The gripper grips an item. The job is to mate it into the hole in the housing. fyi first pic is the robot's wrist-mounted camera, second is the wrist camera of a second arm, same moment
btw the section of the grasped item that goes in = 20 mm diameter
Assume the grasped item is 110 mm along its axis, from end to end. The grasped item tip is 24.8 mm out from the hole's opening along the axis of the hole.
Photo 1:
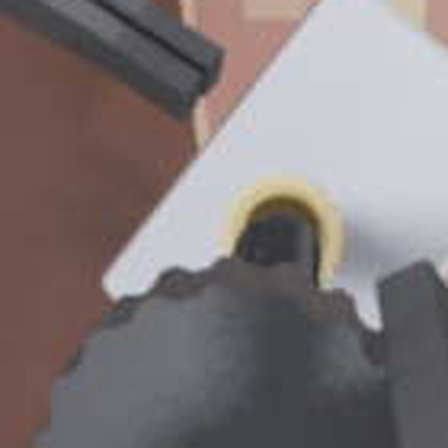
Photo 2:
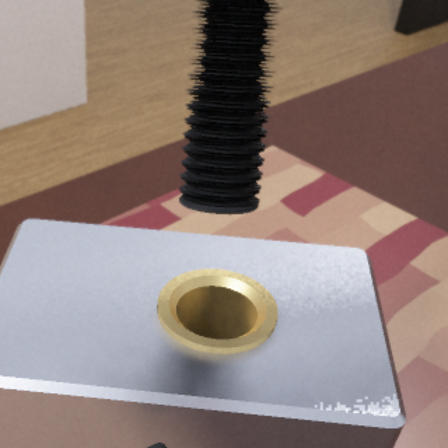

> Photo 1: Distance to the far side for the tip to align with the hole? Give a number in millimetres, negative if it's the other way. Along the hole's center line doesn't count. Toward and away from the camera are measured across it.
7.6

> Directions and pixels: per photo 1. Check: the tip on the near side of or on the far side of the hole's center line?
near side

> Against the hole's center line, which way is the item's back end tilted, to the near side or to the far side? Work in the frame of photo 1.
near side

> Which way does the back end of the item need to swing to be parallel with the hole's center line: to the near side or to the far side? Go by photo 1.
far side

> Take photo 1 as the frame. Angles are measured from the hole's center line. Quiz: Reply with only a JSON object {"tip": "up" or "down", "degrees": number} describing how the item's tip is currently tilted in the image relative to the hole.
{"tip": "up", "degrees": 13}

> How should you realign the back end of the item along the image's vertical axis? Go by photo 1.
Tilt it up
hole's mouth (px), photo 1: [279, 237]
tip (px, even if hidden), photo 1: [277, 254]
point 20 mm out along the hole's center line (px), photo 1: [251, 239]
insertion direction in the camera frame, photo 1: [0.34, 0.04, 0.94]
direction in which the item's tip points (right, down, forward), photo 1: [0.07, -0.16, 0.98]
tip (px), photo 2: [218, 205]
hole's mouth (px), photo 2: [217, 305]
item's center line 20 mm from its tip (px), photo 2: [226, 119]
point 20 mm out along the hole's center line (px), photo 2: [226, 242]
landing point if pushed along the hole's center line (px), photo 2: [208, 284]
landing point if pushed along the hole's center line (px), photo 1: [310, 250]
